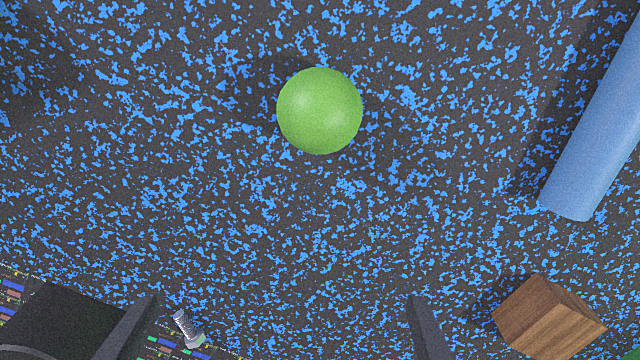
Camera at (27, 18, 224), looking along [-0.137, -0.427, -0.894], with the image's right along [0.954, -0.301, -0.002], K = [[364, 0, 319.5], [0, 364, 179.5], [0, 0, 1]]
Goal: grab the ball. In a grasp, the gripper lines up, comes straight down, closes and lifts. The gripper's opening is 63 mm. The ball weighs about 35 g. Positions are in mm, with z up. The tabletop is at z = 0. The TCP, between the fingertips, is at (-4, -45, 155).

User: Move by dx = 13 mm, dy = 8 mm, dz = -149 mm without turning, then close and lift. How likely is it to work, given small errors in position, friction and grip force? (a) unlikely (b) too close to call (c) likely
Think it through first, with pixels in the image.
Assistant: Open fingertips: (269, 105) and (373, 105)
Their height above the table: 7 mm
Way in: clear.
The fingers overlap it by 41 mm from their tips.
Width at the pads: 47 mm
Once gripped, the pads press on it head-on.
Weight: about 35 g
Center of mass: (319, 111), 1 mm horizontally from the middle of where it's gripped
The pads can hold that.
Answer: c
